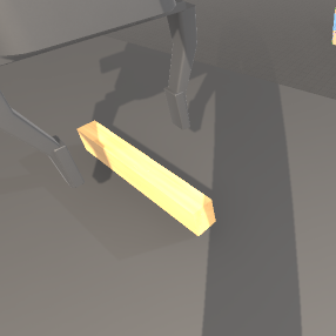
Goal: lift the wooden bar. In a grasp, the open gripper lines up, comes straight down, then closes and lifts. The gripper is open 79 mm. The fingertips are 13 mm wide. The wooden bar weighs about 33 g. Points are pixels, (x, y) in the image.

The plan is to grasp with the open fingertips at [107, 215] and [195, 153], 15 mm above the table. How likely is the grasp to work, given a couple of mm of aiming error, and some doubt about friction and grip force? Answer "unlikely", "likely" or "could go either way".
likely
